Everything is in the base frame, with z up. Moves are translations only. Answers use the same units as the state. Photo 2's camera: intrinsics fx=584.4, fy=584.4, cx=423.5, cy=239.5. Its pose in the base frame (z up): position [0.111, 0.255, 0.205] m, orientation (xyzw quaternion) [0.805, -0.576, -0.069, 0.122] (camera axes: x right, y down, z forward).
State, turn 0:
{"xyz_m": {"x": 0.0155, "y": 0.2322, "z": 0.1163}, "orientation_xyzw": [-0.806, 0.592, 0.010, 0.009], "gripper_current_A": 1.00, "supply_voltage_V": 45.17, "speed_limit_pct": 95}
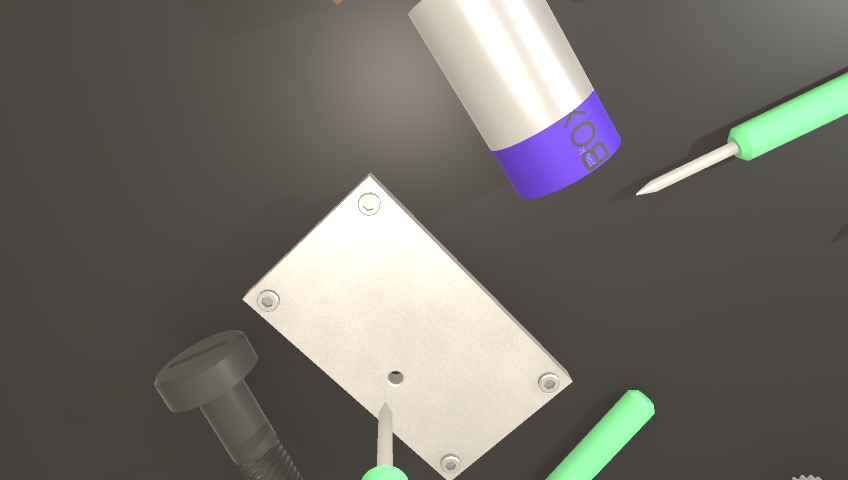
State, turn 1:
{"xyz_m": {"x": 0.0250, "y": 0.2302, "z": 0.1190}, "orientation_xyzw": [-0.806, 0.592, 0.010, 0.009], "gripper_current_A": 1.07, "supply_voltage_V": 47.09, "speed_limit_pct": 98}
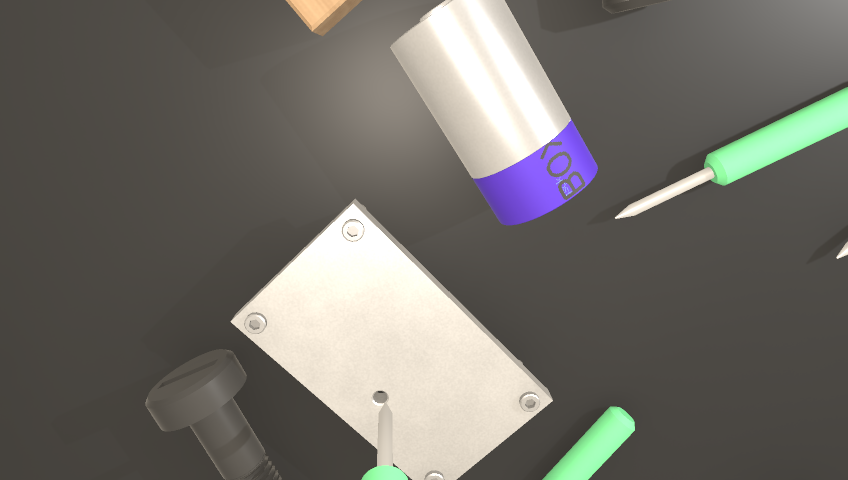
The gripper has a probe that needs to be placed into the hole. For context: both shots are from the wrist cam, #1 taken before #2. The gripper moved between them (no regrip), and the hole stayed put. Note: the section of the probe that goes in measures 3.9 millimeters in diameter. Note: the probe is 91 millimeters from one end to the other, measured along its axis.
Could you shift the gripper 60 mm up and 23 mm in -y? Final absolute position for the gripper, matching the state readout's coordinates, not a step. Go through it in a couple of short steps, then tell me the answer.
Now at {"x": 0.0250, "y": 0.2302, "z": 0.1190}
Move by {"x": 0.0000, "y": -0.0230, "z": 0.0600}
x: 0.0250 + 0.0000 = 0.0250
y: 0.2302 - 0.0230 = 0.2072
z: 0.1190 + 0.0600 = 0.1790
Answer: {"x": 0.0250, "y": 0.2072, "z": 0.1790}
